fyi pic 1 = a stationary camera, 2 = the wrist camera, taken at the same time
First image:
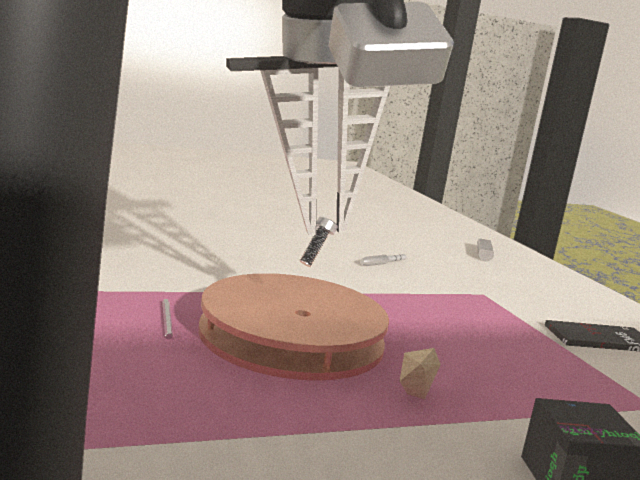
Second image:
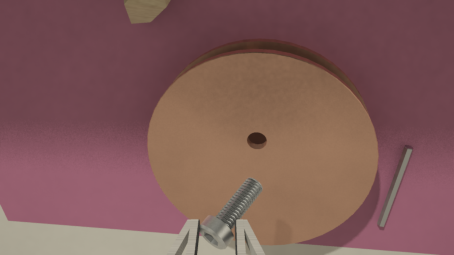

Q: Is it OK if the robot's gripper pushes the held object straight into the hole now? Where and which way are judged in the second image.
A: No. Tilt the held object's back end 26 deg to the right and 21 deg toward the viewer, pivoting on its leading end. Move the held object 2.9 mm to the left and 3.0 mm toward the viewer. Then guide it straight in.

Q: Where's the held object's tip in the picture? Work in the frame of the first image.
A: (304, 264)

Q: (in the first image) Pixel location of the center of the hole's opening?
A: (302, 313)

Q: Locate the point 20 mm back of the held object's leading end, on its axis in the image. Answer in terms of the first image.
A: (318, 239)

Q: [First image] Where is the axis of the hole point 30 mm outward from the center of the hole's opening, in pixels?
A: (308, 273)

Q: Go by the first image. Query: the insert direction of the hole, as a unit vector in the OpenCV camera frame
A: [-0.14, 0.95, 0.26]

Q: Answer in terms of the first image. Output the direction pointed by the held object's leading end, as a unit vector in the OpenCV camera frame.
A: [-0.48, 0.86, -0.18]

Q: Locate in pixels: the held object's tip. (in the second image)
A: (255, 184)

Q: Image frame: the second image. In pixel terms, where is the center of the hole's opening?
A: (256, 140)

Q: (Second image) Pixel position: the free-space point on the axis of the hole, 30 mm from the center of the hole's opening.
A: (251, 171)

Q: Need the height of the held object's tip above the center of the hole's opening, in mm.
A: 35.9

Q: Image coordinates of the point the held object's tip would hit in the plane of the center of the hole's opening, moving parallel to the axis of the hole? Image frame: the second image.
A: (261, 146)

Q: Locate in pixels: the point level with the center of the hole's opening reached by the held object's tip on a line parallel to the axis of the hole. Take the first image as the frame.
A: (298, 311)

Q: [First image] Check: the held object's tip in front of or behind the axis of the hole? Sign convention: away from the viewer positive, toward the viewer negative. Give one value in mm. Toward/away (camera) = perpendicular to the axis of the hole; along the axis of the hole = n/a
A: 2.3
